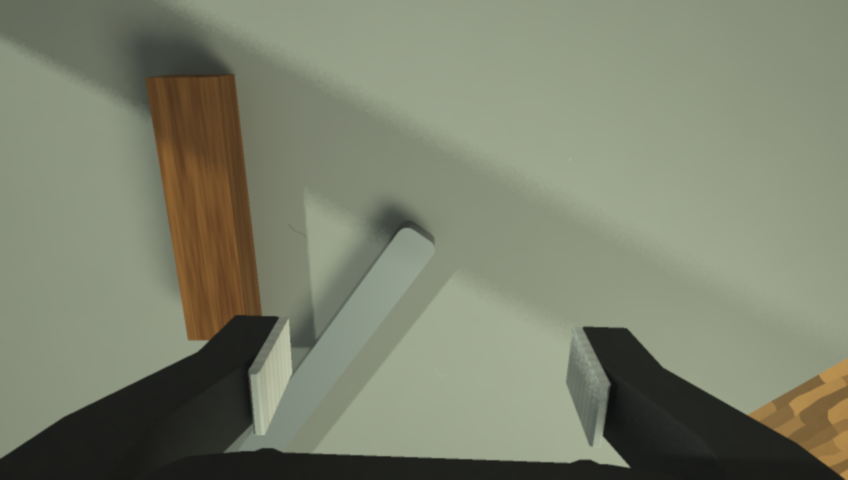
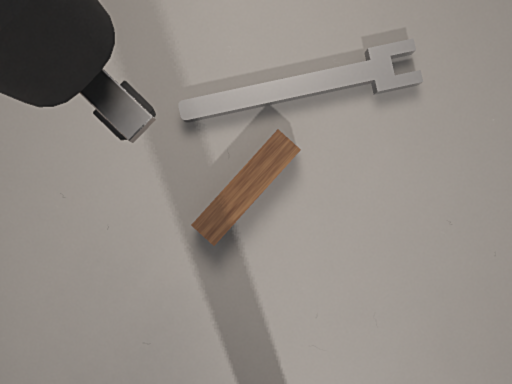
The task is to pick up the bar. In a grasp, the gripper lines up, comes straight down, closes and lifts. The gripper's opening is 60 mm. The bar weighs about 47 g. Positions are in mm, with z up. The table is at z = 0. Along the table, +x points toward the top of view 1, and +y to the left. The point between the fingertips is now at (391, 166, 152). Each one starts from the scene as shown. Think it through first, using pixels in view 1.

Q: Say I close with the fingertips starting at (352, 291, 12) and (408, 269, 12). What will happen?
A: Open fingertips: (170, 267) and (200, 150)
Their height above the table: 12 mm
Way in: a finger hits the bar at (182, 123).
Answer: A finger hits the bar on the way in.

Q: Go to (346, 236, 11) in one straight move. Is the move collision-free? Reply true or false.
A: Path of the gripper's tip: (429, 350) to (288, 281)
Height above the table: 152 mm to 11 mm
After 151 mm, a finger hits the bar at (203, 293).
Answer: false

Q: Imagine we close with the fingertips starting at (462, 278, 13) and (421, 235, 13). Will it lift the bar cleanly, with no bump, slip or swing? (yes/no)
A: Open fingertips: (161, 20) and (276, 123)
Their height above the table: 13 mm
Way in: clear.
The fingers overlap it by 10 mm from their tips.
They meet a corner or a slope.
That's too steep for friction to hold.
Answer: no

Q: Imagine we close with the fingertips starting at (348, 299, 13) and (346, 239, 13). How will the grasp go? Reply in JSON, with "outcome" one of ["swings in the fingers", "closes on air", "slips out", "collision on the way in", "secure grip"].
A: Open fingertips: (154, 277) and (280, 281)
Their height above the table: 13 mm
Way in: clear.
The fingers overlap it by 9 mm from their tips.
Width at the pads: 28 mm
Once gripped, the pads press on it head-on.
Weight: about 47 g
Center of mass: (210, 211), 33 mm horizontally from the middle of where it's gripped
The pads can hold that.
Answer: {"outcome": "secure grip"}

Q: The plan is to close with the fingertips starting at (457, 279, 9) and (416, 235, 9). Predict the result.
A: Open fingertips: (165, 33) and (277, 133)
Their height above the table: 9 mm
Way in: clear.
The fingers overlap it by 13 mm from their tips.
They meet a corner or a slope.
That's too steep for friction to hold.
Answer: It slips out as the fingers close.

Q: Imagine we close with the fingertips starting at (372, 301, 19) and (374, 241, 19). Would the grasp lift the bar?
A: Open fingertips: (136, 232) and (268, 231)
Their height above the table: 19 mm
Way in: clear.
The fingers overlap it by 4 mm from their tips.
Width at the pads: 28 mm
Once gripped, the pads press on it head-on.
Weight: about 47 g
Center of mass: (210, 211), 7 mm horizontally from the middle of where it's gripped
The pads can hold that.
Answer: Yes.

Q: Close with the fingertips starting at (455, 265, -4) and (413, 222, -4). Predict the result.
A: Open fingertips: (211, 39) and (315, 134)
Their height above the table: -4 mm
Way in: a finger hits the table at (196, 48).
Answer: A finger hits the table on the way in.
